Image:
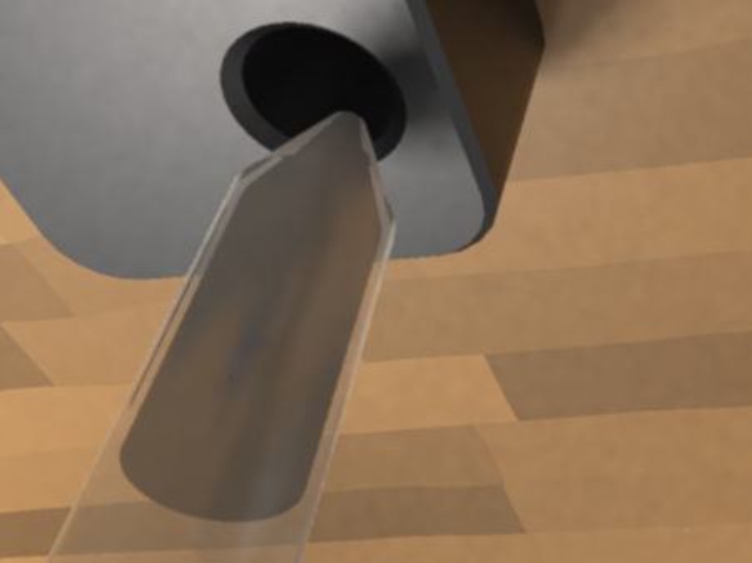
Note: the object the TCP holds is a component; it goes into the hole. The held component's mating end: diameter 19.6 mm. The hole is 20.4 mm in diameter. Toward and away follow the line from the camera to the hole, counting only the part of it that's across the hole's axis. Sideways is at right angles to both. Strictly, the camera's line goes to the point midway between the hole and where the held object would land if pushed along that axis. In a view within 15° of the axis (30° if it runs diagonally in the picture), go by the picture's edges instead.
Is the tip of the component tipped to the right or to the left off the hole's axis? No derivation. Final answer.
left
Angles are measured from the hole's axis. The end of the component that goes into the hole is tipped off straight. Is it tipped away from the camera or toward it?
away
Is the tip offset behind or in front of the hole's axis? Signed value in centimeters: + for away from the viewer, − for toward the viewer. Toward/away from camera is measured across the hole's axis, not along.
0.12
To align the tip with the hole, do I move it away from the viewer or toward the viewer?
toward
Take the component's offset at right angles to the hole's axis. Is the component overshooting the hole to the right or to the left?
right
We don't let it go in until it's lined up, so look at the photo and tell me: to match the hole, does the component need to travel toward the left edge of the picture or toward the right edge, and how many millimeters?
Toward the left edge, 5.2 mm
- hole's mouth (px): [314, 100]
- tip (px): [347, 126]
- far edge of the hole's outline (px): [288, 149]
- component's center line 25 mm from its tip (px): [294, 262]
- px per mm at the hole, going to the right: 8.0
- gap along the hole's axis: 0.03 cm
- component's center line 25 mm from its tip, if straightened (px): [277, 263]
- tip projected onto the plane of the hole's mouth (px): [348, 124]
